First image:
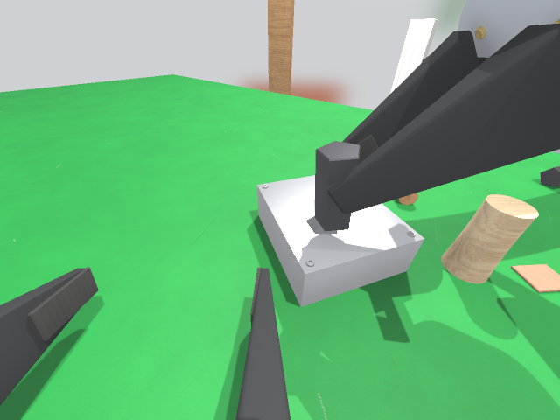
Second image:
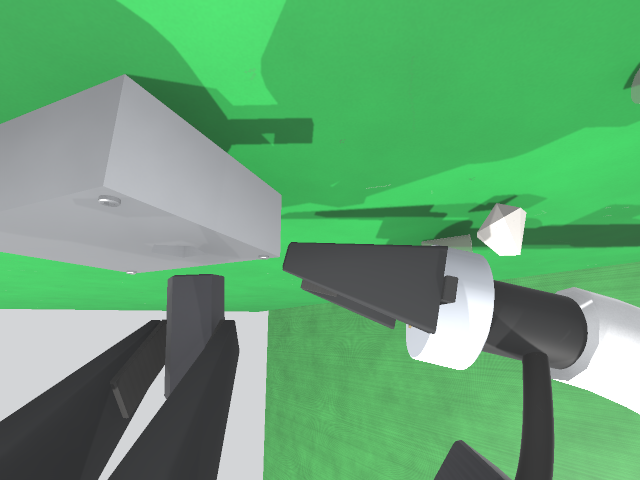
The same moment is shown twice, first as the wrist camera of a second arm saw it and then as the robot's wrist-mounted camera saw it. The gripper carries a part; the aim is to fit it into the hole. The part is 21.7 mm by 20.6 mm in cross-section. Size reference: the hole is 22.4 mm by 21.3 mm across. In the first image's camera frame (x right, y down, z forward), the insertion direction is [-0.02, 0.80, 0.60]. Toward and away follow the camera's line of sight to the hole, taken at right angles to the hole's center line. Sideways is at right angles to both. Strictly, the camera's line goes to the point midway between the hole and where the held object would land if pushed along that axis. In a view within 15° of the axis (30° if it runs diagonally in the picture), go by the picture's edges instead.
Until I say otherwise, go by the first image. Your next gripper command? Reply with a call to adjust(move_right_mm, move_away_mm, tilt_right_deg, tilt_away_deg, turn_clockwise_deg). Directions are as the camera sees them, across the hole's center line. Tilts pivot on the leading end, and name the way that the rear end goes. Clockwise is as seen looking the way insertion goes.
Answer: adjust(-5.8, 8.5, 5, 4, -1)
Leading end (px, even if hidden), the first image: (333, 220)
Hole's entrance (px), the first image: (323, 224)
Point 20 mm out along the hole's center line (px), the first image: (327, 199)
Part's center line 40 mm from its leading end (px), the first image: (338, 159)
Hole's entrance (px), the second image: (178, 251)
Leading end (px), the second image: (195, 276)
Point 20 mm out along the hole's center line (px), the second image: (172, 299)
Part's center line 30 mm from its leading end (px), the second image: (194, 354)
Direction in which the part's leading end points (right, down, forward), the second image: [-0.07, -0.98, 0.17]
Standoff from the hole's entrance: 11 mm
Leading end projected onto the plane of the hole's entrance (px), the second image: (198, 248)
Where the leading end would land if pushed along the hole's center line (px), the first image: (330, 234)
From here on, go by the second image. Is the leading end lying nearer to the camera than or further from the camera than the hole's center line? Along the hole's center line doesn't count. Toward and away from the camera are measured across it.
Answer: Nearer
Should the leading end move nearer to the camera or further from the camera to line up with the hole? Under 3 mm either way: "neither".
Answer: Further
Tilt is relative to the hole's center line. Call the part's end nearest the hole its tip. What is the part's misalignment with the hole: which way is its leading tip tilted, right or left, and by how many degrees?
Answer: Left, 5 degrees
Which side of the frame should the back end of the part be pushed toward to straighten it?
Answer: Left
